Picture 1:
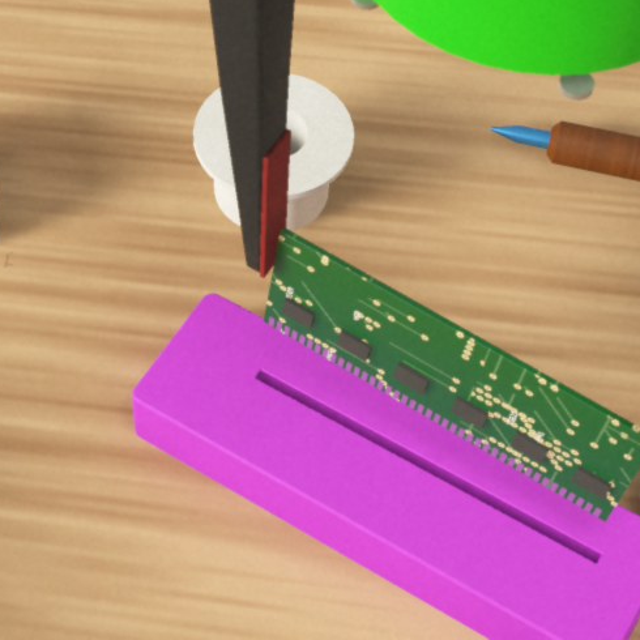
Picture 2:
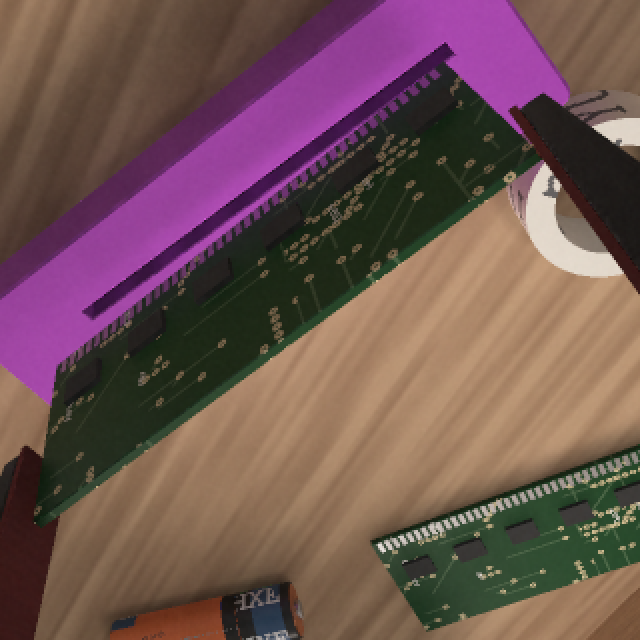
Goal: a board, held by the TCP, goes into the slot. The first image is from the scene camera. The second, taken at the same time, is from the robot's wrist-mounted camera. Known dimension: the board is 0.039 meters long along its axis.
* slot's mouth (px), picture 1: (421,461)
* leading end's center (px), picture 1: (429,415)
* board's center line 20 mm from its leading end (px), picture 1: (445,373)
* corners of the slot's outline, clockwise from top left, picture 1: (264,371), (598,551), (592,561), (258,379)
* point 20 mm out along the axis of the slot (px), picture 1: (429,417)
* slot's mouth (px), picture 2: (254,192)
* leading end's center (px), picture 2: (240,225)
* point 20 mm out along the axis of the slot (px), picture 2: (257,247)
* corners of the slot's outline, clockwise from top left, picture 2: (86,308), (441,46), (449,57), (95,317)
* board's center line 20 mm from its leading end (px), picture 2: (253,284)
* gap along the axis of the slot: 15.3 mm
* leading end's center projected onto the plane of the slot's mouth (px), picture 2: (239,184)
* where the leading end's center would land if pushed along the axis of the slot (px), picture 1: (423,449)
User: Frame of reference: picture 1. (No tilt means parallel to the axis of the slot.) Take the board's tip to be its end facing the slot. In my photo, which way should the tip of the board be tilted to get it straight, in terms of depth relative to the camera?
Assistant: Toward the camera
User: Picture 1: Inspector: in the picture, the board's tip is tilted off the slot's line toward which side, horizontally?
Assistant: Left
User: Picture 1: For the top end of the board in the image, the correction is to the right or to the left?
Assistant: left
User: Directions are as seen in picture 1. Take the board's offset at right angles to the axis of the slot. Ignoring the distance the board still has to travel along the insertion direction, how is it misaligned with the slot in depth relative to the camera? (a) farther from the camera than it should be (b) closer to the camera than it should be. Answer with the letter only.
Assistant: a
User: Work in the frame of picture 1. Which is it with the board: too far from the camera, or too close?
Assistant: Too far from the camera, 3.1 mm.
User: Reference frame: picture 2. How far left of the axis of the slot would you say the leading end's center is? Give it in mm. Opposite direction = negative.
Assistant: 2.6
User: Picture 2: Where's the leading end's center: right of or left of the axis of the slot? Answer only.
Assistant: left
